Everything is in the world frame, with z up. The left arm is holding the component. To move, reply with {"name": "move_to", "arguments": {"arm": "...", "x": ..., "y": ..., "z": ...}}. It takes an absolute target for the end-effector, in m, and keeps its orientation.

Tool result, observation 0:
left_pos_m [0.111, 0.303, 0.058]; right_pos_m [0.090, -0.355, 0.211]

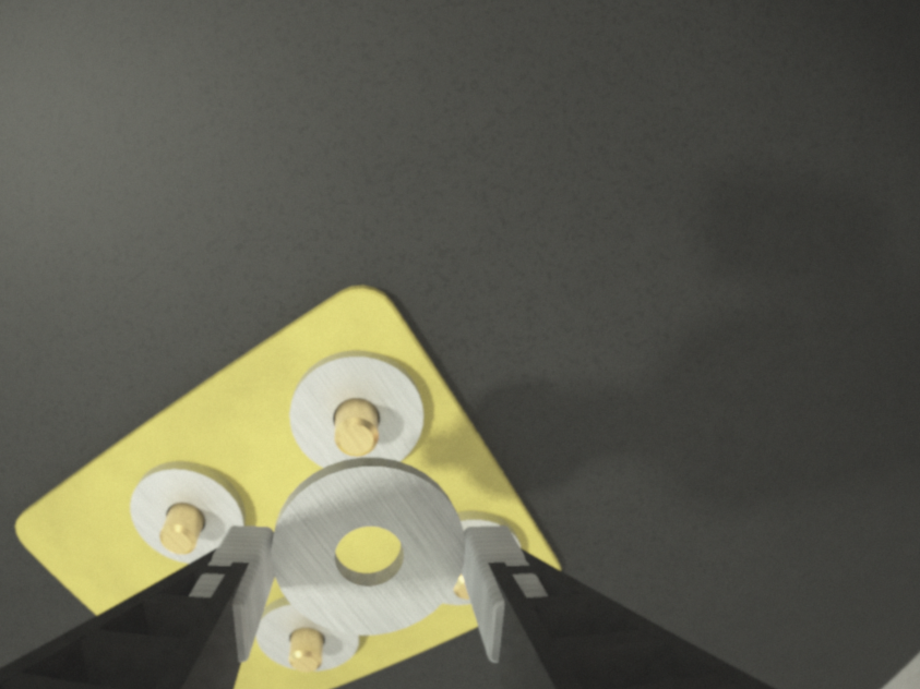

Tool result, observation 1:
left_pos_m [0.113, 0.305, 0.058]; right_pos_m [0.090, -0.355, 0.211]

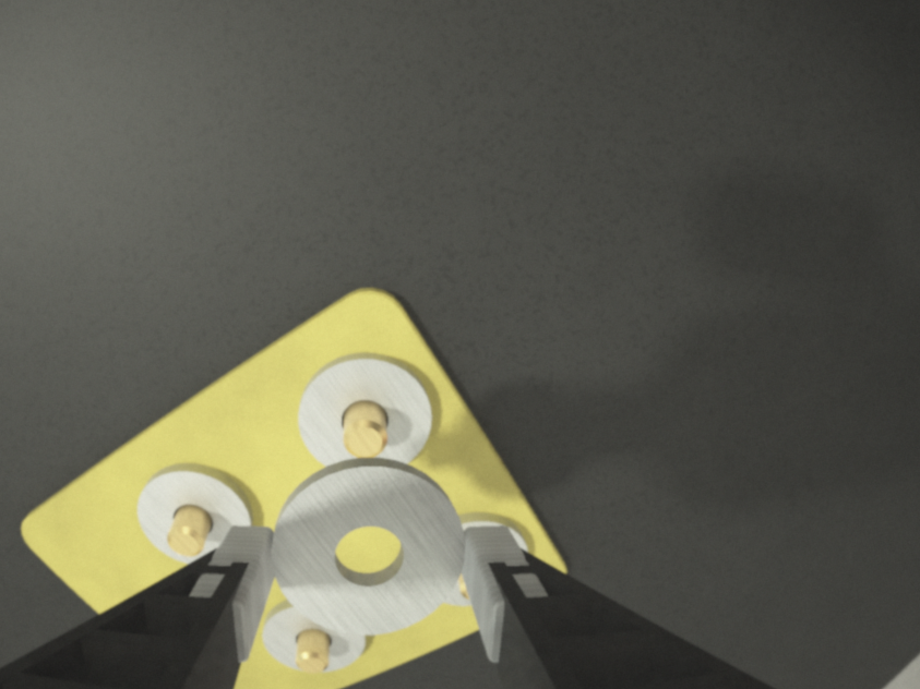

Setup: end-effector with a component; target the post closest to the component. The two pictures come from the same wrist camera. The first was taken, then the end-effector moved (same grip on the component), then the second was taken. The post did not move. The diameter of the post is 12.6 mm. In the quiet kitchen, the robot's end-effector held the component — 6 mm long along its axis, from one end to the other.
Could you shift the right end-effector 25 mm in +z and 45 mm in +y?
{"name": "move_to", "arguments": {"arm": "right", "x": 0.090, "y": -0.310, "z": 0.236}}
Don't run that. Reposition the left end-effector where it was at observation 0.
{"name": "move_to", "arguments": {"arm": "left", "x": 0.111, "y": 0.303, "z": 0.058}}
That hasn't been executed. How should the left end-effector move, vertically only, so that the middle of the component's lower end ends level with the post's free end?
{"name": "move_to", "arguments": {"arm": "left", "x": 0.113, "y": 0.305, "z": 0.010}}
